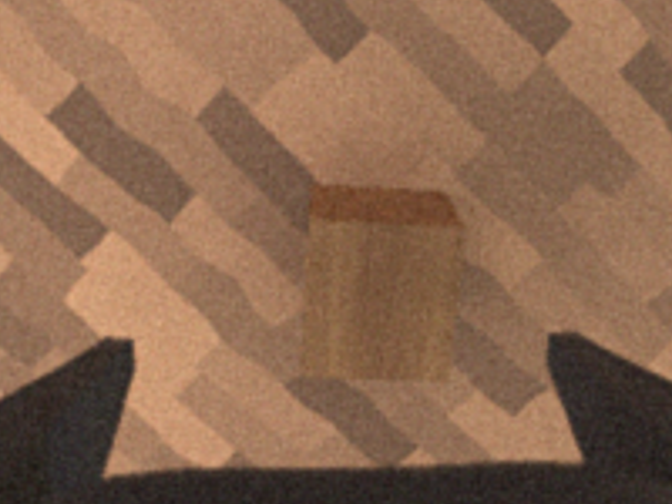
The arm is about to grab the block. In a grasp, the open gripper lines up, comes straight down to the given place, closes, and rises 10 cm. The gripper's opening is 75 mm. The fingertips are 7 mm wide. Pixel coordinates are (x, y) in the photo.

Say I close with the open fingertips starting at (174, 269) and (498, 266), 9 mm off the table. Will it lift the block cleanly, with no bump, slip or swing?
Yes
